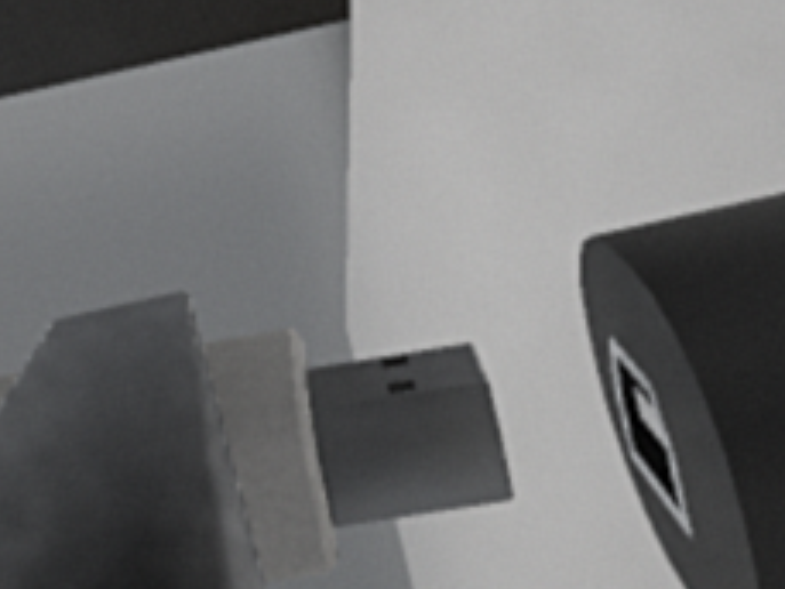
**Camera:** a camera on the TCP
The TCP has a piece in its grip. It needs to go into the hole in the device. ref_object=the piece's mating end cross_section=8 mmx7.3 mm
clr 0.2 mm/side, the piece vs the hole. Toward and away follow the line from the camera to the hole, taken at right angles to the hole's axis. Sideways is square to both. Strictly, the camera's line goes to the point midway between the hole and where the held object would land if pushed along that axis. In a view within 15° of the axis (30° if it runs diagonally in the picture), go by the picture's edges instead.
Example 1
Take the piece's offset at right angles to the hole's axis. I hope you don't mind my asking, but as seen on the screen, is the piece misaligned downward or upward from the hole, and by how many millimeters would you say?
Upward, 2.8 mm

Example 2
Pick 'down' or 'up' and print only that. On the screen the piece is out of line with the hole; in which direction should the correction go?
down

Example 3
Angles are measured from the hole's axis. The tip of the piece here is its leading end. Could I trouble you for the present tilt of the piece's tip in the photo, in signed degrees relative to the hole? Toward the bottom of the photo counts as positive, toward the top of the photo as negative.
+3°

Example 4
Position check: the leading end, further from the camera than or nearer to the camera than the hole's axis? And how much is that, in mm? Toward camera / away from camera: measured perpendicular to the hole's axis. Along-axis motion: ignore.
Nearer, 3.4 mm

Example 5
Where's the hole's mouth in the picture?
(644, 426)

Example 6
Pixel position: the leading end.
(492, 413)

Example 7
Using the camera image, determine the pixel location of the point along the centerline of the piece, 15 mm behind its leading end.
(274, 447)

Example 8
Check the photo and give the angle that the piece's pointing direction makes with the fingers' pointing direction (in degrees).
95 degrees

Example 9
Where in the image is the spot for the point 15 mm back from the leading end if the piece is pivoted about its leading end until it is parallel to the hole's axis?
(276, 461)

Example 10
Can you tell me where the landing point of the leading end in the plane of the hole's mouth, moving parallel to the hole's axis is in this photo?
(640, 379)
